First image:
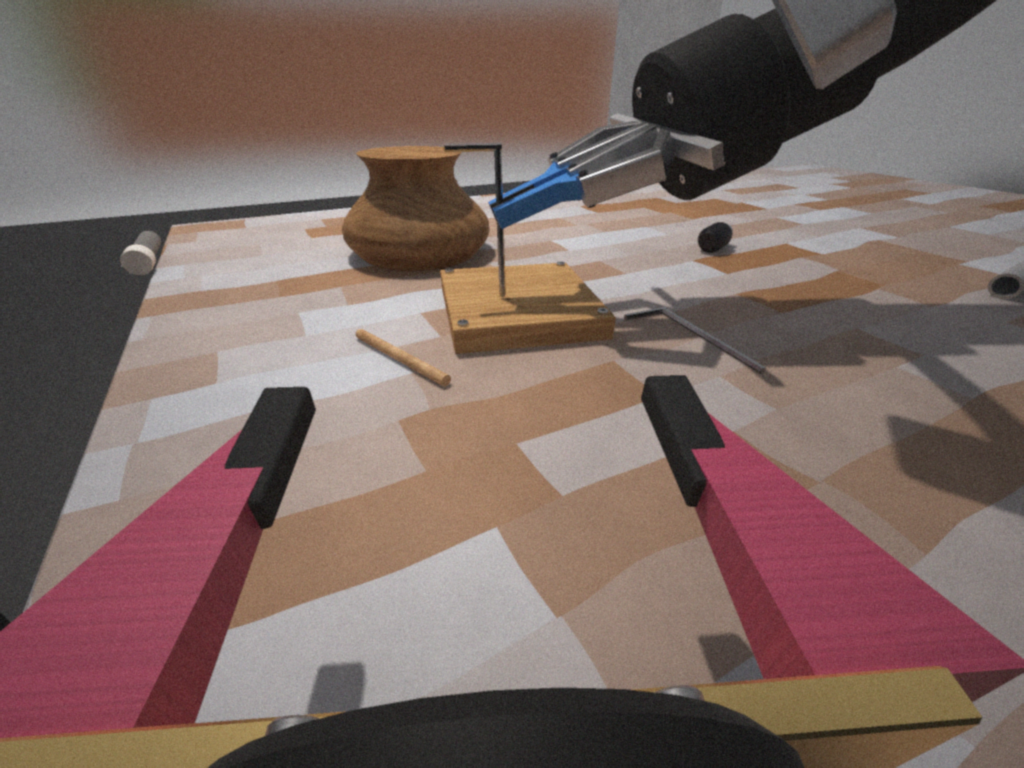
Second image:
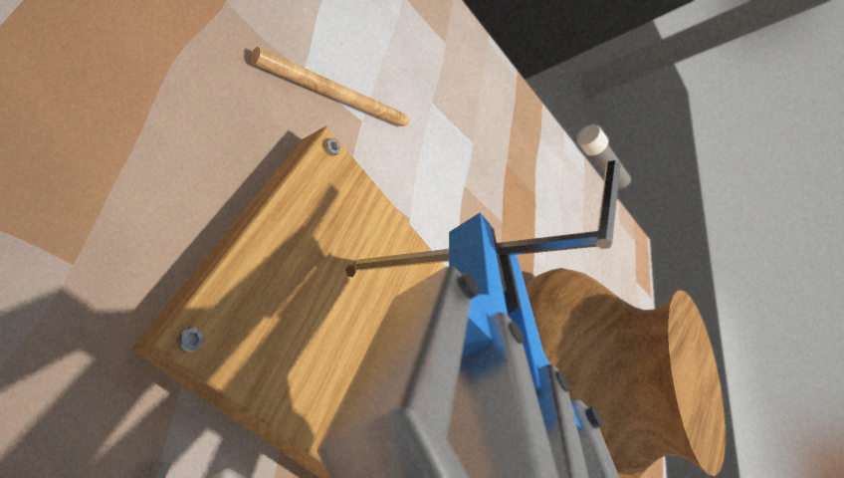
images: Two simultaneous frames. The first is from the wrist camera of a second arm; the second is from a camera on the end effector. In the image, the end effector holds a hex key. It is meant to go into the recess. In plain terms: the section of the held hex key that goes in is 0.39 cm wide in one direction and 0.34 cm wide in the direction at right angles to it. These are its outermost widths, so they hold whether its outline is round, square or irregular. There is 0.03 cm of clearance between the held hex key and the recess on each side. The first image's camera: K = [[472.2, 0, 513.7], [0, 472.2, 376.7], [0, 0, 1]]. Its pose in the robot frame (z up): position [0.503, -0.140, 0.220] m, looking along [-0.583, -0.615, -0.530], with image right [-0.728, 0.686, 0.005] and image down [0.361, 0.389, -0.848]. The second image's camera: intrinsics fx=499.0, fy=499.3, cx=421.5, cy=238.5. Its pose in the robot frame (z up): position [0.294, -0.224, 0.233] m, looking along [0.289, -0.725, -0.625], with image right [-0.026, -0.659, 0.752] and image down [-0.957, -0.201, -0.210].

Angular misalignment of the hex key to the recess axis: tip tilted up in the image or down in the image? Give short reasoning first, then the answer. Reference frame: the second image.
Tip at [359, 265]
50 mm back along its center line: [500, 249]
If it were straight, that would be at [488, 231]
The difference has a component of 21.1 px down in the image
At about 3.81 px/mm, that's 21.1 / 3.81 = 5.5 mm
Its tail end leans asin(5.5 / 50) = 6° that way, so its tip points up in the image
Answer: Up
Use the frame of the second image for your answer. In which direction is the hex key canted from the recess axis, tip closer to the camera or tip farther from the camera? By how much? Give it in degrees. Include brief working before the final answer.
Tip at [359, 265]
50 mm back along its center line: [500, 249]
If it were straight, that would be at [488, 231]
The difference has a component of 8.6 px farther from the camera
At about 1.96 px/mm, that's 8.6 / 1.96 = 4.4 mm
Its tail end leans asin(4.4 / 50) = 5° that way, so its tip points closer to the camera
Answer: Closer, 5 degrees
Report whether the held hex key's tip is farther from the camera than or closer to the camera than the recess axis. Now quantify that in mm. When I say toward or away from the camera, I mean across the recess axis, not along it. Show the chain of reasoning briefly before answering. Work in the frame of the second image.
The second image: tip at [359, 265], recess at [350, 270]
The first image: tip at [502, 296], recess at [507, 298]
Let g be the gap along the axis, d the offset away from the second image's camera, and s the offset downward in the second image
s ≈ -1.1 mm
In the second image it looks 3.0 mm out along the axis: 0.68 g + 0.74 d = 3.0
In the first image it looks -3.0 mm across the axis (right is positive): -0.89 d + 0.46 s = -3.0
Solving: g = 1.4 mm, d = 2.8 mm
Answer: Farther, 2.8 mm
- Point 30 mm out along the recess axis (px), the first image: [507, 246]
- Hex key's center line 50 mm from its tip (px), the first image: [499, 203]
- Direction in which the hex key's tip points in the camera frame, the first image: [0.02, 0.91, 0.41]
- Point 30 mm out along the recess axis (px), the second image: [421, 252]
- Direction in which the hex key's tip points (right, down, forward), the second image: [-0.83, 0.11, 0.55]
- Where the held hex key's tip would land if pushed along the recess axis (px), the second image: [356, 265]
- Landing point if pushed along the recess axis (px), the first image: [502, 298]
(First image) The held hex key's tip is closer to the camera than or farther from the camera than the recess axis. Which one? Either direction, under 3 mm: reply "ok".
ok
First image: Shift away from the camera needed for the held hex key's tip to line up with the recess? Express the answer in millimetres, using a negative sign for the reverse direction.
-0.3
